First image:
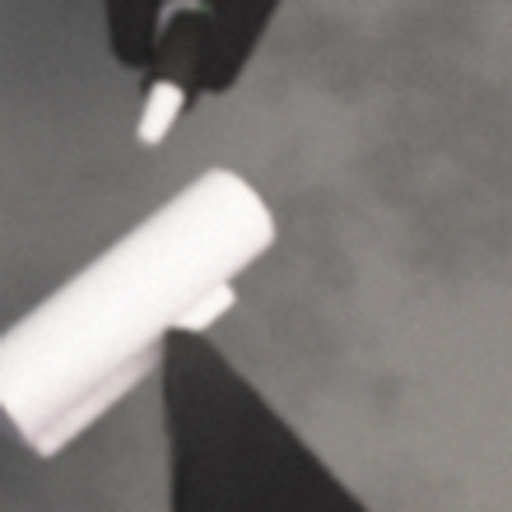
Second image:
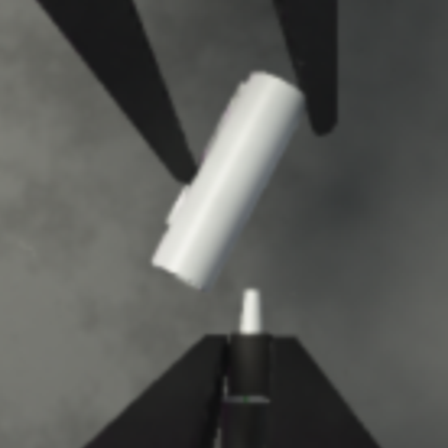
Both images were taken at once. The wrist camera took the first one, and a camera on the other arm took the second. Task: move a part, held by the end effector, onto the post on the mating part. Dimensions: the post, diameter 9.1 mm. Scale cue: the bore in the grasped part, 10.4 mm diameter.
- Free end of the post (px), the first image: (146, 141)
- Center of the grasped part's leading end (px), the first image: (238, 207)
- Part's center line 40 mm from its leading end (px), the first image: (16, 390)
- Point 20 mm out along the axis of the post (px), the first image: (90, 262)
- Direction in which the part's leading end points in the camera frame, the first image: [0.74, -0.62, 0.28]
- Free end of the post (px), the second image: (252, 291)
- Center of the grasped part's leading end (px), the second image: (179, 278)
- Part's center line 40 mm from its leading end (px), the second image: (272, 104)
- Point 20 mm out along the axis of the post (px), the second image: (255, 190)
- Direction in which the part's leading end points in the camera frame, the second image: [-0.46, 0.89, -0.04]
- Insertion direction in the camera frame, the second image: [-0.02, 1.00, -0.09]
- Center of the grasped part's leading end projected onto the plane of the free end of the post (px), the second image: (179, 292)
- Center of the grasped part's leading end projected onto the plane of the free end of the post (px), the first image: (245, 190)
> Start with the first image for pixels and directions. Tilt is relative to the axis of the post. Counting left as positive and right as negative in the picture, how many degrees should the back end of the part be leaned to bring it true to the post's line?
-26°
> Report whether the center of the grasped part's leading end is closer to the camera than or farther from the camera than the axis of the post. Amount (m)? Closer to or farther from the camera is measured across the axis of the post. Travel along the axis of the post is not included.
Farther, 0.0017 m
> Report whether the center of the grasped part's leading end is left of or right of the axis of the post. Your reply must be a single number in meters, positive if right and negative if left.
0.0152
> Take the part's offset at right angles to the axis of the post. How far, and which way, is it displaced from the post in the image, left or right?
15.2 mm right
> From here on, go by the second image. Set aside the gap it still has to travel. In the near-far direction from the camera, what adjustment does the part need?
Move it nearer the camera.
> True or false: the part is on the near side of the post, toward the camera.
False
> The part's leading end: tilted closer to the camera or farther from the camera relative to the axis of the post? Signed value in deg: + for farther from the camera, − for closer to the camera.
4
